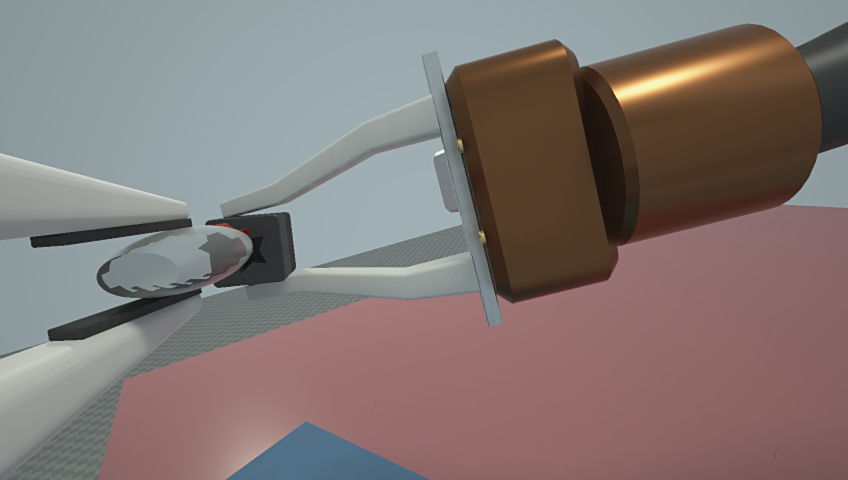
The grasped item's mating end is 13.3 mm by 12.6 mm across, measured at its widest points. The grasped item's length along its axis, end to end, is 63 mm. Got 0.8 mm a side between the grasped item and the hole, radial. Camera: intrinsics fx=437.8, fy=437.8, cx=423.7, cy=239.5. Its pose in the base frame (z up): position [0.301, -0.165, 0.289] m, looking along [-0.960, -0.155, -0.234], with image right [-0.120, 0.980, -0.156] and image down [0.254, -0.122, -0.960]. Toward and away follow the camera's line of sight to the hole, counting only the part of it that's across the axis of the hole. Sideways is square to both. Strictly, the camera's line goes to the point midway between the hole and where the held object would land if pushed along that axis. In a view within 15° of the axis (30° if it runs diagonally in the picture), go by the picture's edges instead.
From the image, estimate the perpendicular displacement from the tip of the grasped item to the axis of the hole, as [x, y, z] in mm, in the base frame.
[0.6, -0.1, -4.7]
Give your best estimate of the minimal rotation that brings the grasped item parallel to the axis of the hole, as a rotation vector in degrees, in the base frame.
[0, 0, 0]
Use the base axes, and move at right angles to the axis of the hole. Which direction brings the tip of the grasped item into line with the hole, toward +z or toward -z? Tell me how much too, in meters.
-z, 0.0047 m
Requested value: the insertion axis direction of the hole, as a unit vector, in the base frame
[-0.96, -0.25, -0.11]
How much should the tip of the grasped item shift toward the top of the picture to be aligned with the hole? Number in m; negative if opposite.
-0.0046
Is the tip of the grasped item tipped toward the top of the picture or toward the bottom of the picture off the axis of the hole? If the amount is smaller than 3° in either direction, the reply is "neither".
neither
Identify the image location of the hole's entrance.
[245, 251]
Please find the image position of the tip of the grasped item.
[235, 241]
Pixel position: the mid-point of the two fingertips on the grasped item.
[185, 256]
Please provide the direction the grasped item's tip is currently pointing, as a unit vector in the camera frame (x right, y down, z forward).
[-0.11, -0.11, 0.99]
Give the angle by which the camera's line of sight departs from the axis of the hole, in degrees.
17°
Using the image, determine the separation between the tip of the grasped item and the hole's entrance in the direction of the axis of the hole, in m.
0.0092 m
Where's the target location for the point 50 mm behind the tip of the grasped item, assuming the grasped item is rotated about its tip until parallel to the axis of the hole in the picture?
[167, 264]
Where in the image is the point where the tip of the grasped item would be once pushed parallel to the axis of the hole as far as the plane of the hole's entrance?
[243, 238]
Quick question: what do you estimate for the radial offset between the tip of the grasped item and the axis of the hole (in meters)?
0.0048 m
